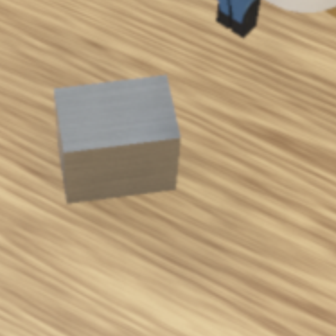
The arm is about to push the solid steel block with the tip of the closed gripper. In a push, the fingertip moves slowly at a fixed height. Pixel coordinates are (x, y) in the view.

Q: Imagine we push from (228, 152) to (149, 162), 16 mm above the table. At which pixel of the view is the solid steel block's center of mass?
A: (116, 140)

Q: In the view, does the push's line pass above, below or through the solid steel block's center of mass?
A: Below it

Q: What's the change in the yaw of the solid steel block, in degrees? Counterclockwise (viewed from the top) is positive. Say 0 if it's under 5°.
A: -26
